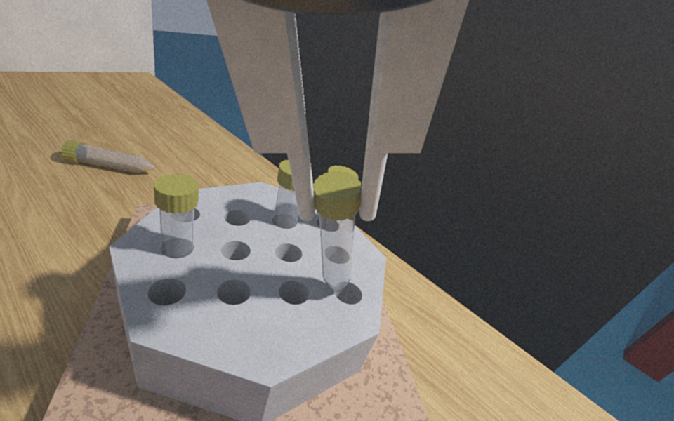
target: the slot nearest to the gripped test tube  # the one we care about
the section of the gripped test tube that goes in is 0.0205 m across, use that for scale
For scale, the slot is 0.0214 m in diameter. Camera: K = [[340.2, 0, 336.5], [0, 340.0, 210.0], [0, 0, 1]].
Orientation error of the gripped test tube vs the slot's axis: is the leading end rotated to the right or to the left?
Right
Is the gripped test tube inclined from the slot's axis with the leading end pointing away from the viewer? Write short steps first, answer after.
Leading end at (337, 289)
50 mm back along its center line: (337, 243)
If it were straight, that would be at (356, 236)
The difference has a component of 10.7 px toward the viewer
At about 0.97 px/mm, that's 10.7 / 0.97 = 11.0 mm
Its rear end leans asin(11.0 / 50) = 13° that way, so its leading end points away from the viewer
Final answer: Yes
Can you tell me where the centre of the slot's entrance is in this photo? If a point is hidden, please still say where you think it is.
(348, 292)
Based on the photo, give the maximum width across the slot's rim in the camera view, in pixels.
30 px
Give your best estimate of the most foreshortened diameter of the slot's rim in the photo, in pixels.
21 px
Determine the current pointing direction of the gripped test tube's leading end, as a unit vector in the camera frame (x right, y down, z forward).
[0.00, 0.72, 0.69]
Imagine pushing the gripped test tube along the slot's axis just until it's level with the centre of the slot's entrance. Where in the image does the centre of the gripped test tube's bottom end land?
(336, 290)
